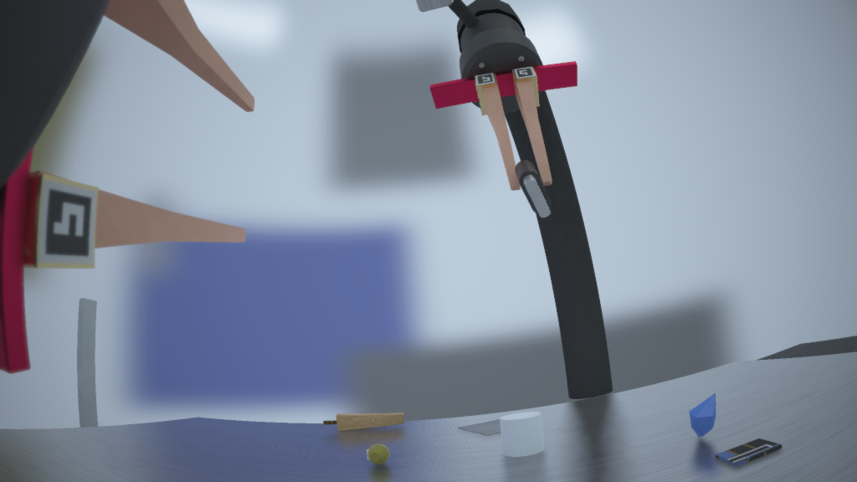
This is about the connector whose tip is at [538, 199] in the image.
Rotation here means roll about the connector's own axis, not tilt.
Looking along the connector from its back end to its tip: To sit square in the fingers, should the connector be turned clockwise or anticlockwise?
anticlockwise
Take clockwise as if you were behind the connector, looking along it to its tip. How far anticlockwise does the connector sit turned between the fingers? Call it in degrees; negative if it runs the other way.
-17.7
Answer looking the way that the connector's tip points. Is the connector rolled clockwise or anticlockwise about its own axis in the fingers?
clockwise
